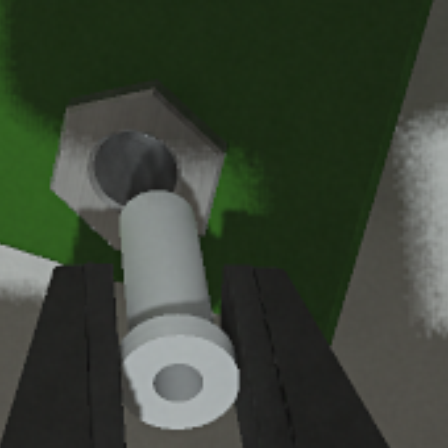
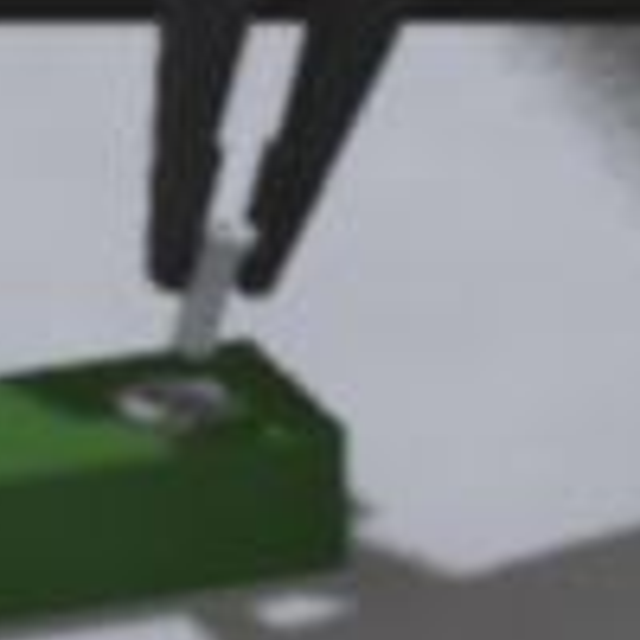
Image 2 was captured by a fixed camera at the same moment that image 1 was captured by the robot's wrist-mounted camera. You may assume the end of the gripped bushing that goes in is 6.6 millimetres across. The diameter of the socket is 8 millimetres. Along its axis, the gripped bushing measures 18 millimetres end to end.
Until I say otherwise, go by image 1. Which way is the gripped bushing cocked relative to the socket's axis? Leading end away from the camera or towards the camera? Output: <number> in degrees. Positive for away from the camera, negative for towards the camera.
-4
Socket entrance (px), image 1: (134, 173)
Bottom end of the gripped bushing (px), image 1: (157, 221)
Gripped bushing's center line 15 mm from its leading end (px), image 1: (174, 355)
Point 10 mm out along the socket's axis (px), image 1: (115, 231)
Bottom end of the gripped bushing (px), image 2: (191, 346)
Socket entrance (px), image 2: (171, 396)
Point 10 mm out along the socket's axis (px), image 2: (169, 328)
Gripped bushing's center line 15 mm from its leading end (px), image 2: (218, 244)
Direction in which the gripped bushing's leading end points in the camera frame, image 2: [-0.20, 0.82, 0.54]
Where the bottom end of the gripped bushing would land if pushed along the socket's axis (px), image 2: (192, 393)
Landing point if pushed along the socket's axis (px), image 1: (167, 182)
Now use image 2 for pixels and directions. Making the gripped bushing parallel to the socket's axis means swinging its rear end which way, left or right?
Left
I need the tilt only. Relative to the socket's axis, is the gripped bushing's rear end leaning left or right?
Right
